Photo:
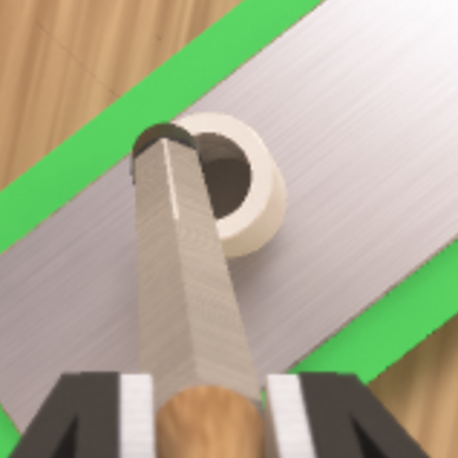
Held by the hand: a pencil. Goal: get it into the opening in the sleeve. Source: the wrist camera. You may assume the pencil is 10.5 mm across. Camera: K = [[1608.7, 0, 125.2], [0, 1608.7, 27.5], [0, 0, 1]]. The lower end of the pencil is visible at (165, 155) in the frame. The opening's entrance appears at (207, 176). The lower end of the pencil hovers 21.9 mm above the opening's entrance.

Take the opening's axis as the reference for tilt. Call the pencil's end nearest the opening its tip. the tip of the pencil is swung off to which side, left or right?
left
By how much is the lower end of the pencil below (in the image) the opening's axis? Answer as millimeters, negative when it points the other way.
-0.6
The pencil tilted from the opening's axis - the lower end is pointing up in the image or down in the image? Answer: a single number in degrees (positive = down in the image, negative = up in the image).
-17.5
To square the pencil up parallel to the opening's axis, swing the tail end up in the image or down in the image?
Up
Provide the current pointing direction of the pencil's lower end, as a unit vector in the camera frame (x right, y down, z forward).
[0.00, -0.09, 1.00]
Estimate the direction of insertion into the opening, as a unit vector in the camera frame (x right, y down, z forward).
[0.17, 0.21, 0.96]
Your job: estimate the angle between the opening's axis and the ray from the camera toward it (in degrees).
9.7
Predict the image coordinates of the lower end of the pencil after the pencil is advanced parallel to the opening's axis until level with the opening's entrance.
(184, 173)
